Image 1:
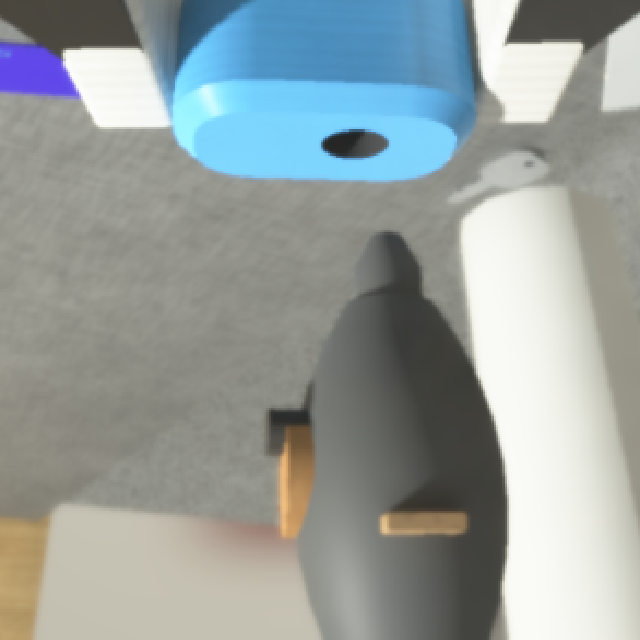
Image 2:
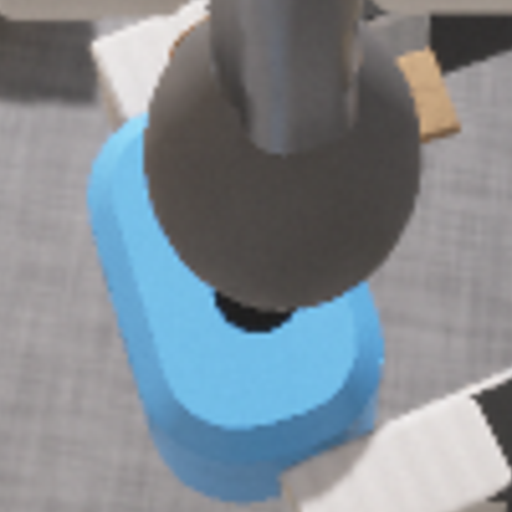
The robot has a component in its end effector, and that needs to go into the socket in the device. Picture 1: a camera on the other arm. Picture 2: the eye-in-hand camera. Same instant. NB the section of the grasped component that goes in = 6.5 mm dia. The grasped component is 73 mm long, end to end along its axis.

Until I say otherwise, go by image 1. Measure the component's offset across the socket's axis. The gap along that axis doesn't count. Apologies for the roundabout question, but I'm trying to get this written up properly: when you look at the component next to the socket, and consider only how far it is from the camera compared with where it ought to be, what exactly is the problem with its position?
It's too close to the camera
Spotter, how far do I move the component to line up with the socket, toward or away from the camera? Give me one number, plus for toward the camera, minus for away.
-1.1 mm
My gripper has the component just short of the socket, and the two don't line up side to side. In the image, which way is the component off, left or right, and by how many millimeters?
Right, 2.8 mm
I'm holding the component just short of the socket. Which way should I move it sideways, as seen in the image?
Left.
